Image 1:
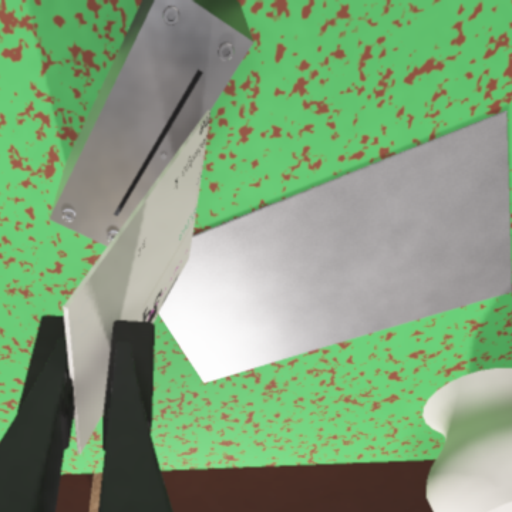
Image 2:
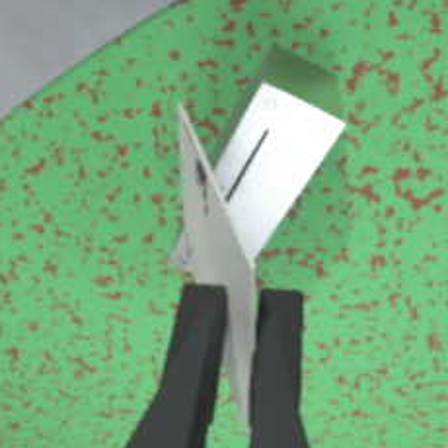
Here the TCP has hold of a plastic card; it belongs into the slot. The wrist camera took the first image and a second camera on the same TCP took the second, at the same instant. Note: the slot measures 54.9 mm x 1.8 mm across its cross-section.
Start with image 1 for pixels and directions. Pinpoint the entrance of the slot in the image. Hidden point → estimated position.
(153, 150)
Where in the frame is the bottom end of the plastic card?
(197, 193)
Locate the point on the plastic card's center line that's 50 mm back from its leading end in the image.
(136, 291)
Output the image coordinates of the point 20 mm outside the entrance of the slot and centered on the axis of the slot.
(152, 182)
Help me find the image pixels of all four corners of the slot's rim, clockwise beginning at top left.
(196, 71), (202, 74), (118, 215), (114, 213)
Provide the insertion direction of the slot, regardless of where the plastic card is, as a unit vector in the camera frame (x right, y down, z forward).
[0.03, -0.71, 0.70]
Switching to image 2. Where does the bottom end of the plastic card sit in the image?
(182, 180)
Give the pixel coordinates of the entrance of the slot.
(231, 192)
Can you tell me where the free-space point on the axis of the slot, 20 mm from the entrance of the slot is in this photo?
(224, 226)
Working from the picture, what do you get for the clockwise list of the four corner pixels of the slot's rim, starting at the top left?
(265, 129), (269, 131), (203, 247), (199, 245)
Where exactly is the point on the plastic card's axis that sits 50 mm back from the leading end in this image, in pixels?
(214, 271)
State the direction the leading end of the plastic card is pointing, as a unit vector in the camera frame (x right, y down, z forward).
[-0.32, -0.64, 0.70]
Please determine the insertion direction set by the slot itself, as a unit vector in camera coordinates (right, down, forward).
[0.02, -0.70, 0.71]
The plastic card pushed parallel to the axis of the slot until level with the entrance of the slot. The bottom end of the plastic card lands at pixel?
(187, 167)
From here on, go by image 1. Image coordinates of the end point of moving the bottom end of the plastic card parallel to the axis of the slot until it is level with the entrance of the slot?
(196, 180)
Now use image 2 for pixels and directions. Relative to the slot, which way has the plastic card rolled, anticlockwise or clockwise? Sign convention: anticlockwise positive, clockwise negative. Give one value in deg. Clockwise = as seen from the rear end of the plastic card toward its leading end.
25
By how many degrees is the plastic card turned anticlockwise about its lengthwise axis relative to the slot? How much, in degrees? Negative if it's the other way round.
25
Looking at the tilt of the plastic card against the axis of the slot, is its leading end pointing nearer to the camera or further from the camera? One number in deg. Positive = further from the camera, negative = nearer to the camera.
9
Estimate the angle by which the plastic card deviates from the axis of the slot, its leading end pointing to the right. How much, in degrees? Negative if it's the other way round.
-18
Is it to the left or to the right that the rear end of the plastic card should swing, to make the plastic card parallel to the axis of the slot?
left
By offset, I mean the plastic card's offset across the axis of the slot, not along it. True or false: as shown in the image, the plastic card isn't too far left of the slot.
False
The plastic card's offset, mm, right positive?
-16.8 mm
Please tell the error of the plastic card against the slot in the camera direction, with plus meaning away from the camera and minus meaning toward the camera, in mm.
-4.9 mm
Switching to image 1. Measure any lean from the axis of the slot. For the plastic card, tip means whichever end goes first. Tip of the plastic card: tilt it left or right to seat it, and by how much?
Left by 20°
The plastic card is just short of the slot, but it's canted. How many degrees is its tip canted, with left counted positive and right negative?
-20°
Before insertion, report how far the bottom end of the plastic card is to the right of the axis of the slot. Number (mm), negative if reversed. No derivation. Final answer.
13.9
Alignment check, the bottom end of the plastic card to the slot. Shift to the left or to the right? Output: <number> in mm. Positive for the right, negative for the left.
-13.9
